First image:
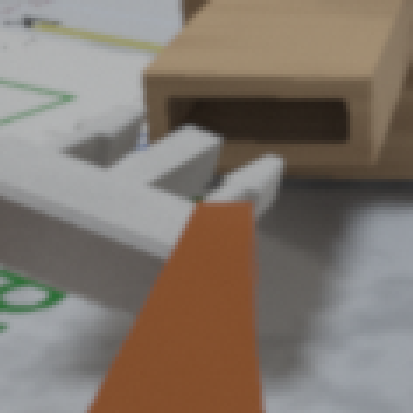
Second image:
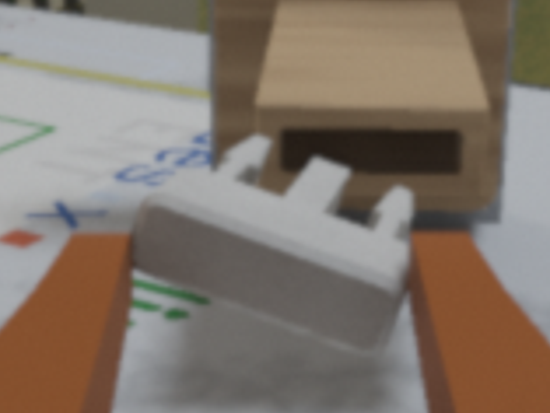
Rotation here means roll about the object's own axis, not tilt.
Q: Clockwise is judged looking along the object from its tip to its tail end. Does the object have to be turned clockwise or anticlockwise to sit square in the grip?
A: Clockwise
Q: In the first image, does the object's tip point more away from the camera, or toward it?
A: Away
